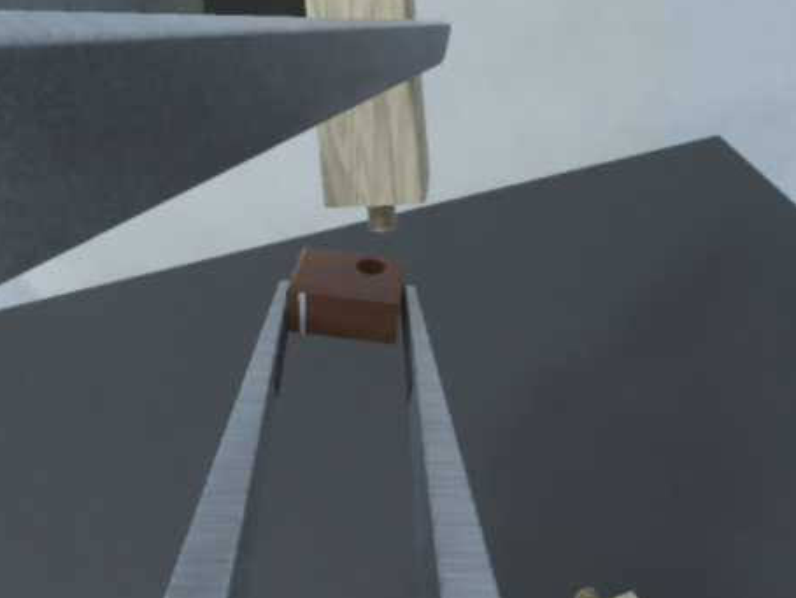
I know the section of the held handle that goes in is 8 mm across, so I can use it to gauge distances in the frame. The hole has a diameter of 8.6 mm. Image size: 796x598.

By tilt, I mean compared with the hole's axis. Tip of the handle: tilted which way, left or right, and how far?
9° to the right

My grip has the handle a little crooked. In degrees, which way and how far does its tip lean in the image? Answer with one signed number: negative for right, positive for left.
-9°
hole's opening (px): (370, 266)
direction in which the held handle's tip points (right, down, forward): [0.09, 0.86, 0.50]

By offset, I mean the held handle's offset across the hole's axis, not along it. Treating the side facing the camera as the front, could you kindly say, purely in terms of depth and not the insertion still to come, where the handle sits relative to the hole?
In front of it

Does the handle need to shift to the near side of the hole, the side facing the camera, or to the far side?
far
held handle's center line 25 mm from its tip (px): (374, 133)
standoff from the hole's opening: 15 mm

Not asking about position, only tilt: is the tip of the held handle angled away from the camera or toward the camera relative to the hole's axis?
toward

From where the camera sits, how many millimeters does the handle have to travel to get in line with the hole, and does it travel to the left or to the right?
2 mm, to the left

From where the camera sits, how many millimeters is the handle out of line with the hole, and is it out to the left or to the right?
2 mm, to the right
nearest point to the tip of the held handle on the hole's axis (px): (374, 222)
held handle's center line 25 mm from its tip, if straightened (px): (391, 137)
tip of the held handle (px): (383, 226)
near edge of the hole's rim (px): (370, 274)
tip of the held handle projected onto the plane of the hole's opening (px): (378, 271)
